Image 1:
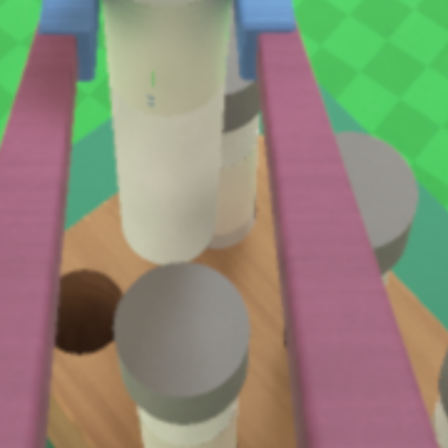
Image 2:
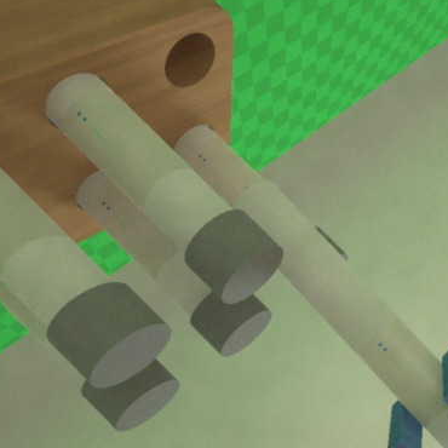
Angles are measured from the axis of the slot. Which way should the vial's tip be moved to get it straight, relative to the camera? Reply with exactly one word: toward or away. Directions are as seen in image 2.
toward
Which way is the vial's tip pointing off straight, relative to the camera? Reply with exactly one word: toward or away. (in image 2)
away
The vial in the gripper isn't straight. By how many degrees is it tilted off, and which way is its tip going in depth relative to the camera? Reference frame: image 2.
2°, tip away from the camera
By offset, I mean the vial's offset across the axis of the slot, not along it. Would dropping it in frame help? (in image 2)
No
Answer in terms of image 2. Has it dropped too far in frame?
Yes
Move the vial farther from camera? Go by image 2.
No
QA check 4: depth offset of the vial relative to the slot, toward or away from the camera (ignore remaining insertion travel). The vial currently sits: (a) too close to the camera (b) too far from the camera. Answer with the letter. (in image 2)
b
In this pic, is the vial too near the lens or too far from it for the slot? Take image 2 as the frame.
Too far
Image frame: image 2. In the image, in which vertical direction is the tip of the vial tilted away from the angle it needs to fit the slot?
Up
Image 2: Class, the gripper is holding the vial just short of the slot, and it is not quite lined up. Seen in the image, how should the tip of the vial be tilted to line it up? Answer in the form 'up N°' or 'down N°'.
down 2°
